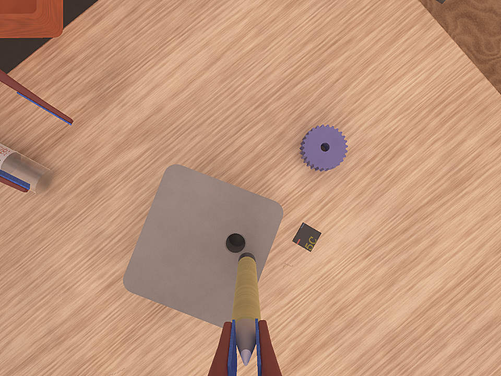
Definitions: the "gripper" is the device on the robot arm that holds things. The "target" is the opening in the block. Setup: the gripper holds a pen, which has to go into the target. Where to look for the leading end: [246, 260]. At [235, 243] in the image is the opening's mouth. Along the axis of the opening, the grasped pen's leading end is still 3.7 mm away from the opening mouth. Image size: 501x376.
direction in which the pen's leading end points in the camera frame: [0.00, -0.03, 1.00]
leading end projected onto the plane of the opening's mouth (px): [247, 259]
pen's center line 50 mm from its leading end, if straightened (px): [246, 275]
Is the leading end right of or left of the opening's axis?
right
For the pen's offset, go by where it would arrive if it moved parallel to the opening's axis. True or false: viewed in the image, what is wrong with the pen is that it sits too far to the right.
True
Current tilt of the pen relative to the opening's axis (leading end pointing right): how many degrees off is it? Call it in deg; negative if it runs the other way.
0
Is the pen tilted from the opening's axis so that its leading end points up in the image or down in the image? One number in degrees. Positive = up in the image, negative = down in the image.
4
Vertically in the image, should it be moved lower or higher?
Higher
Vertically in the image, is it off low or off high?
Low
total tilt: 4°
